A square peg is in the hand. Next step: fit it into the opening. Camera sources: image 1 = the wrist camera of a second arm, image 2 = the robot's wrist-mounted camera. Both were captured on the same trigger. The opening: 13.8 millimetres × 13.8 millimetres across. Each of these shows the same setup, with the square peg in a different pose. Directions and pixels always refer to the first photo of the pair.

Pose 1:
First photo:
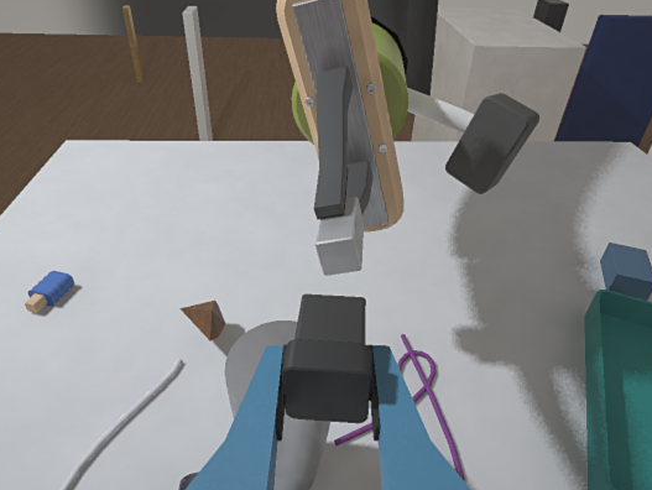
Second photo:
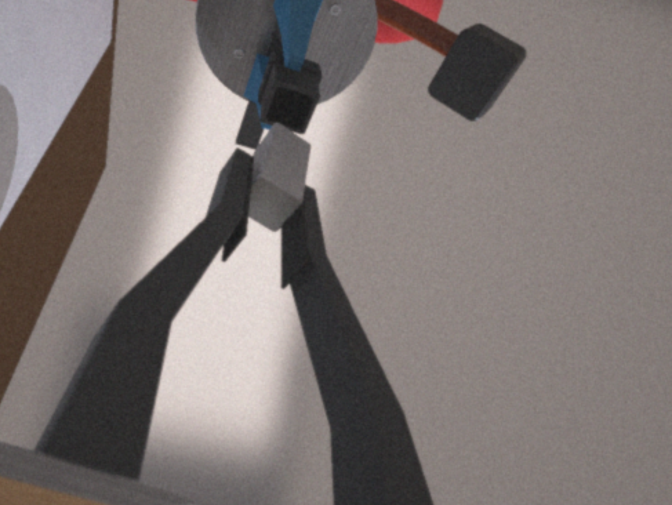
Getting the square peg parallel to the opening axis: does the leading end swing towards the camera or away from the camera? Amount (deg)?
7° away

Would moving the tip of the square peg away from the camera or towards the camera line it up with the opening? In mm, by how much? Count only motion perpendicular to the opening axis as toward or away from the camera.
2 mm towards

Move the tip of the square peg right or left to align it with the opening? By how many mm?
0 mm

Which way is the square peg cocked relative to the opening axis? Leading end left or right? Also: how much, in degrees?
1° left
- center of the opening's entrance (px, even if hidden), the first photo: (333, 316)

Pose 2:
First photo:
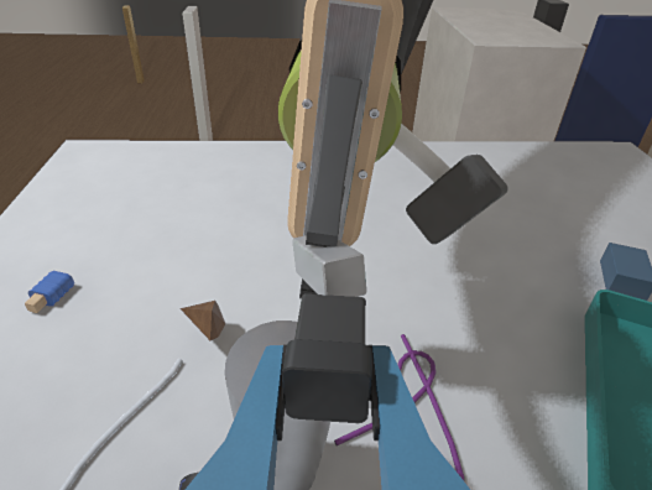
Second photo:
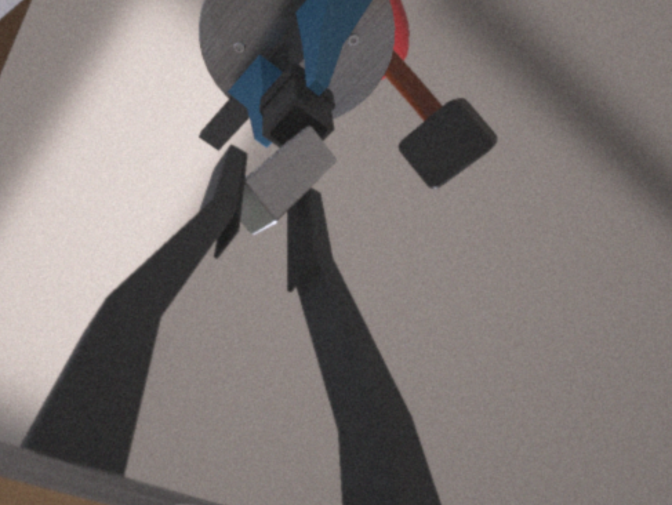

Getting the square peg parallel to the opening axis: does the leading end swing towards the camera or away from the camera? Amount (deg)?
26° away

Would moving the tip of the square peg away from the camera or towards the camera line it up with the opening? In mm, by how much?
3 mm away

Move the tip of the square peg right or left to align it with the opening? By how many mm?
3 mm left

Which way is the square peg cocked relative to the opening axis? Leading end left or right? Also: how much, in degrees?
24° right
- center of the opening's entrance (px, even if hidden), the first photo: (333, 316)

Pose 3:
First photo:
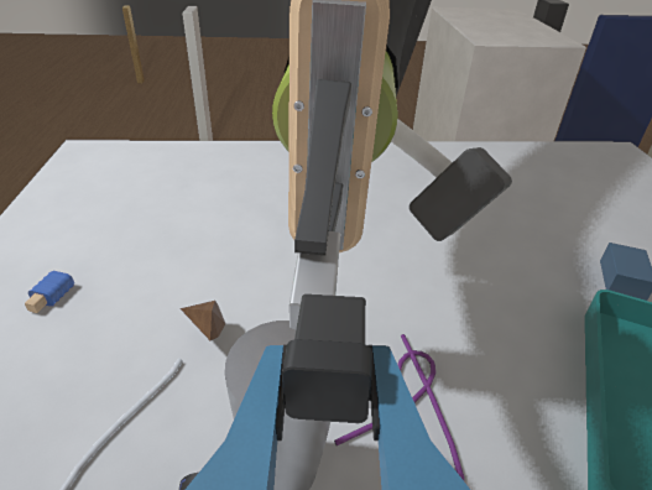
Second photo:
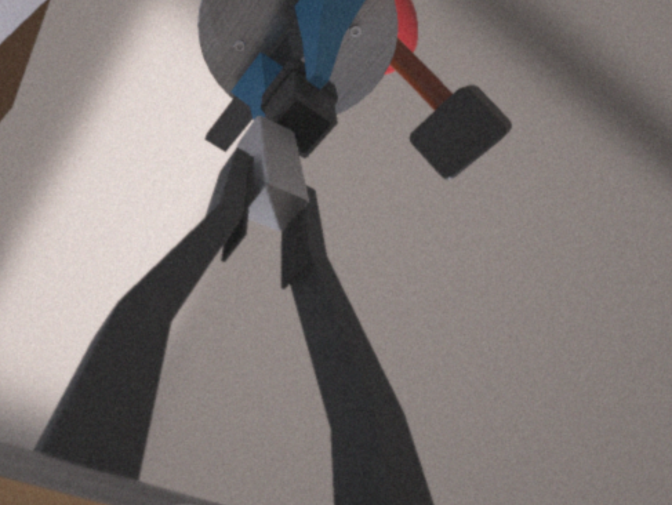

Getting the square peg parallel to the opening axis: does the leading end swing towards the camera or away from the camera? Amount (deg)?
8° towards

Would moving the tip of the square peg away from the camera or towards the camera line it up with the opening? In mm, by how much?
9 mm towards

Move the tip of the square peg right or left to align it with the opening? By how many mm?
6 mm right

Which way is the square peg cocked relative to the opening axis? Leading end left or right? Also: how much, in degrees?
1° right
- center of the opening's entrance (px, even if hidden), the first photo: (333, 316)

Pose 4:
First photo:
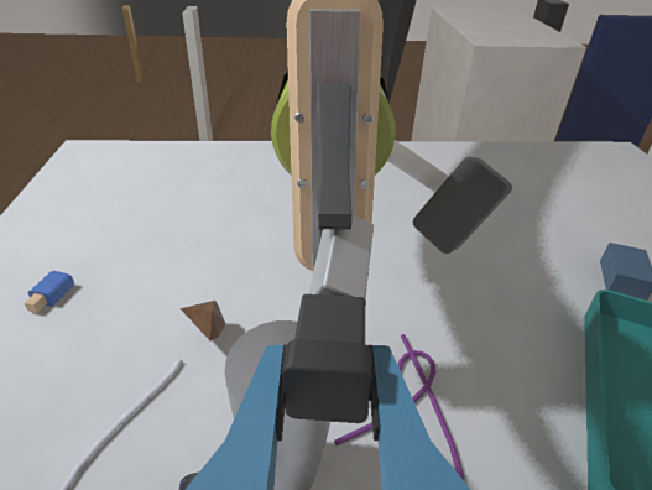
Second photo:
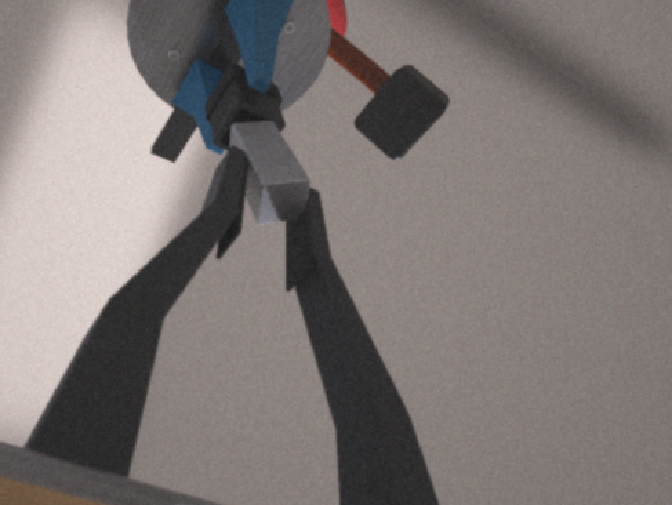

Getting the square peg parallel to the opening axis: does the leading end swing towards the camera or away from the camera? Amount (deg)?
9° towards

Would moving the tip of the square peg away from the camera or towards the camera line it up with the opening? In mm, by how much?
0 mm

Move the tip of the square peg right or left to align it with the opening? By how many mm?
0 mm

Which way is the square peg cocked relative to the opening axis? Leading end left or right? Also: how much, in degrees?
4° left
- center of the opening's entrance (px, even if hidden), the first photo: (333, 316)

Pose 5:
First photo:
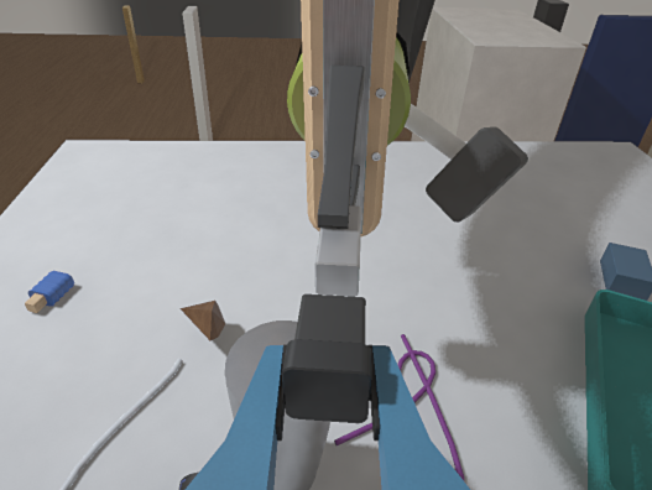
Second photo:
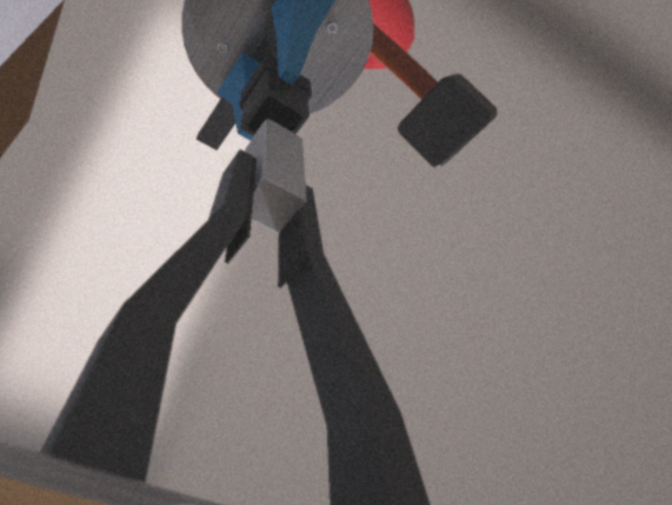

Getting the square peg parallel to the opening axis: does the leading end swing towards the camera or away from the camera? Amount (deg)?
0°

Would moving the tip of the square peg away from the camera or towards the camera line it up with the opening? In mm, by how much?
0 mm

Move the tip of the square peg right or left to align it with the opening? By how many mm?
0 mm

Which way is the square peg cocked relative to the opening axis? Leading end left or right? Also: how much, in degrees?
0°
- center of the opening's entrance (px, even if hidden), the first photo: (333, 316)

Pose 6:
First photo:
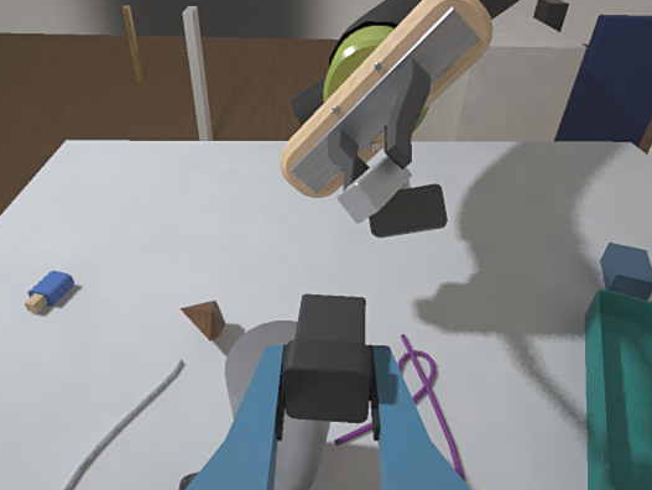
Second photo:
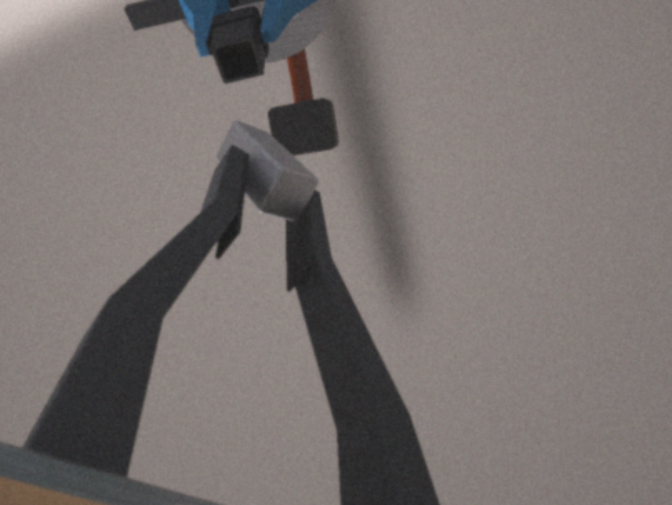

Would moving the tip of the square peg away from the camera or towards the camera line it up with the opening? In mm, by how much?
0 mm

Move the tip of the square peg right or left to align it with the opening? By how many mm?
5 mm left

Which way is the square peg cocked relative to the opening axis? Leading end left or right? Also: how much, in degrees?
28° left
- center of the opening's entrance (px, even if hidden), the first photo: (333, 316)
